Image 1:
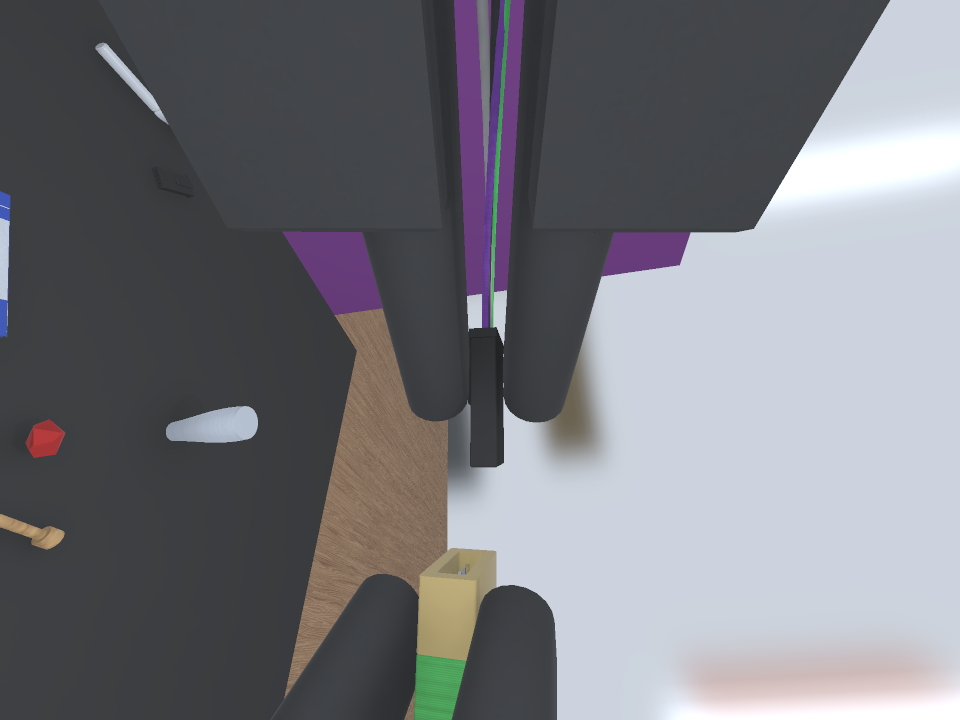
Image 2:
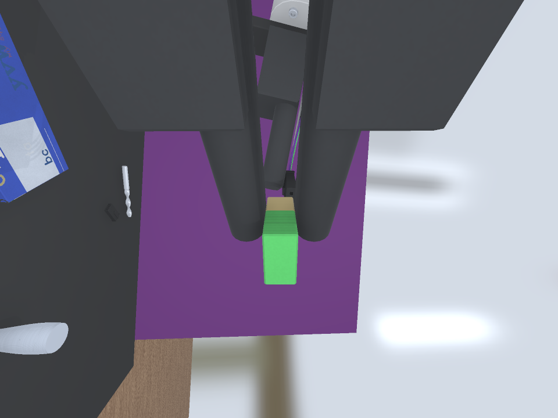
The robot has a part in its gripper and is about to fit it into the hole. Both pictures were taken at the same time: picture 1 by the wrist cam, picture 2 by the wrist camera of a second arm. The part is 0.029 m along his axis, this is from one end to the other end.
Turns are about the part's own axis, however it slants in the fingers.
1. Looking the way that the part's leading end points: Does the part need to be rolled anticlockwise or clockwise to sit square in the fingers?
anticlockwise
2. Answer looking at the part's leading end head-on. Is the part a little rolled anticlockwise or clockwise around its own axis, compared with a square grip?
anticlockwise
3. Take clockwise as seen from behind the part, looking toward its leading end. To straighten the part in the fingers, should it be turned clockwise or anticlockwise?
anticlockwise
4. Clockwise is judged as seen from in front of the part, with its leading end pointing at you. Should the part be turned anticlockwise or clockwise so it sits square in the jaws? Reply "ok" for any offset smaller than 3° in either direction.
clockwise
